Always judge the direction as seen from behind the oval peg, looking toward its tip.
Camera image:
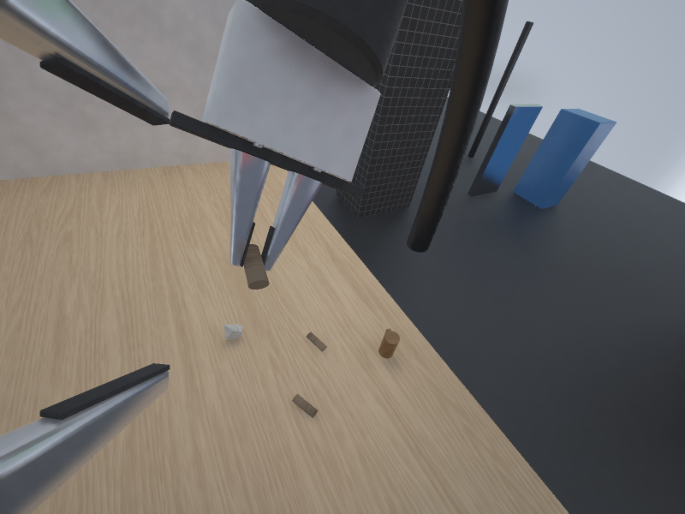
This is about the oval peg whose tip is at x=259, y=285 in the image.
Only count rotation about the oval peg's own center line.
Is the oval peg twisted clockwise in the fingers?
yes
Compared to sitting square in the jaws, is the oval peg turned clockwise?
yes
